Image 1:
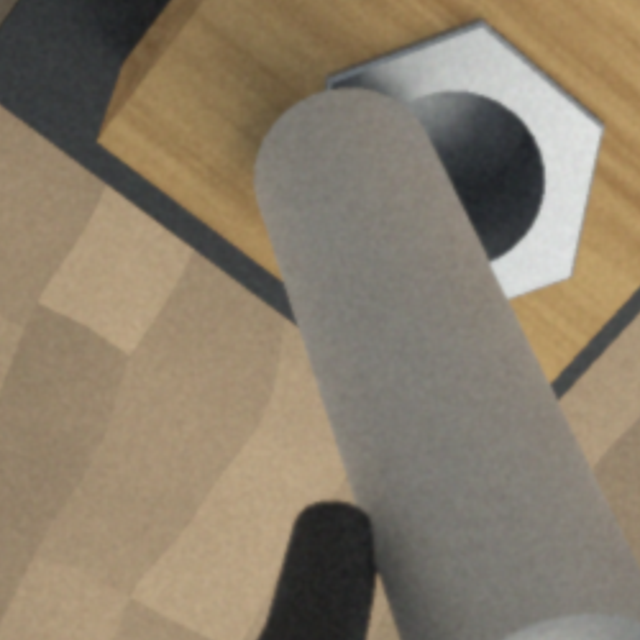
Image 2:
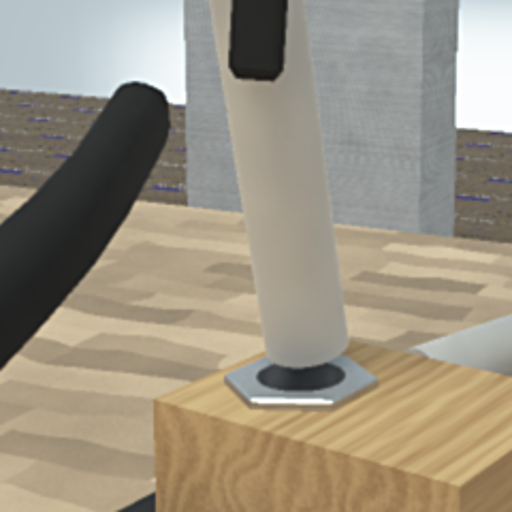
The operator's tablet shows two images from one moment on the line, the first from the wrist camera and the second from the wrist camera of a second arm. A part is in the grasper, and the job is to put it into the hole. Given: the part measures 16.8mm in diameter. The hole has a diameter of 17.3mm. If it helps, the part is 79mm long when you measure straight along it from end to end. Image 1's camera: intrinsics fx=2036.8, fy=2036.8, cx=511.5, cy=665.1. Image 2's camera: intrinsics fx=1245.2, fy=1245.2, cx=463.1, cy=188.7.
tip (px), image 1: [345, 175]
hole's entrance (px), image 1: [453, 182]
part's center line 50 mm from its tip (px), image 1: [466, 474]
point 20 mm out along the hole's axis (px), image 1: [464, 258]
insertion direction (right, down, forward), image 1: [-0.07, -0.52, 0.85]
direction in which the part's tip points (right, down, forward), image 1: [-0.24, -0.62, 0.75]
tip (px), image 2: [307, 345]
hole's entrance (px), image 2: [301, 375]
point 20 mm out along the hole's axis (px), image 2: [301, 276]
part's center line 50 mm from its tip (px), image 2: [273, 112]
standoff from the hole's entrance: 3 mm
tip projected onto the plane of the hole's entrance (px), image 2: [307, 357]
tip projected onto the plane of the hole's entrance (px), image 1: [345, 166]
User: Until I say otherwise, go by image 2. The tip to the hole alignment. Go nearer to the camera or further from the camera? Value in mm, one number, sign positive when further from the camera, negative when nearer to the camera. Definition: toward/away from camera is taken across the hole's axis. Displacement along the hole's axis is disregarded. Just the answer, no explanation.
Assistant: -10
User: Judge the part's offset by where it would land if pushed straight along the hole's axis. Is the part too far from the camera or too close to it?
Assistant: Too far from the camera, by 10 mm.
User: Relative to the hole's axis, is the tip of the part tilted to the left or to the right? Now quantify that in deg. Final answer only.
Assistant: right, 7°
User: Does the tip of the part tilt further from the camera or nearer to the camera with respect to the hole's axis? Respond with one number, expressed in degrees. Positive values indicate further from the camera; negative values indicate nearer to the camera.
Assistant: 10
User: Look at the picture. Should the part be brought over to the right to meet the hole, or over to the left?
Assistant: left
